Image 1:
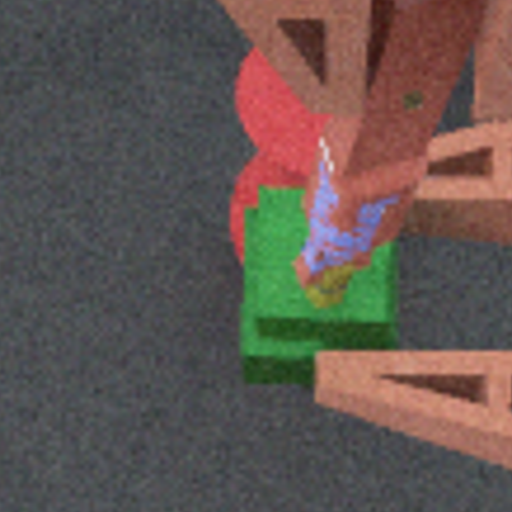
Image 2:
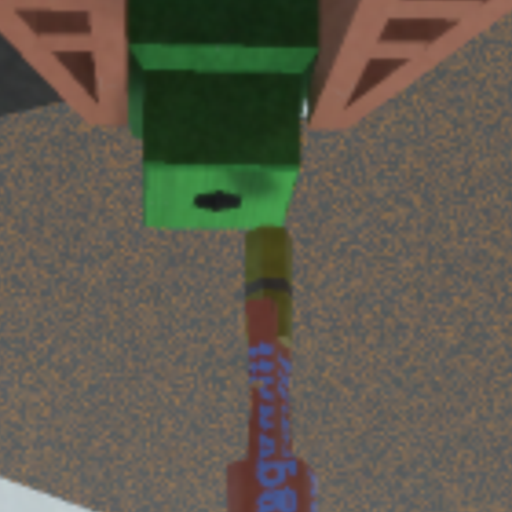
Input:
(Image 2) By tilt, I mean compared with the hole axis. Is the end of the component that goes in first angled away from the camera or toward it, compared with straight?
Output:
away
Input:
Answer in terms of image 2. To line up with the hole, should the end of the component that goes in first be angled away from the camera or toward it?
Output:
toward
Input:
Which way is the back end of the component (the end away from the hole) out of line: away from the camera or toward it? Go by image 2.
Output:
Toward it
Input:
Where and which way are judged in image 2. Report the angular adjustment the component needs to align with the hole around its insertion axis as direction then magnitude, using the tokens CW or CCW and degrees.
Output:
CW 21.3
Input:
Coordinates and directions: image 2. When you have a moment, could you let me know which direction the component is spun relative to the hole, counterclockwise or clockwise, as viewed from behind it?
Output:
Counterclockwise
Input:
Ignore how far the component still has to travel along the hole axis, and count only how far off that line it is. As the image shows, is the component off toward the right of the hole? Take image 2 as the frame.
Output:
Yes
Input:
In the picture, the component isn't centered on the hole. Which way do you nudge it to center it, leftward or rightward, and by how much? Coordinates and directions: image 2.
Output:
Leftward, 5 mm
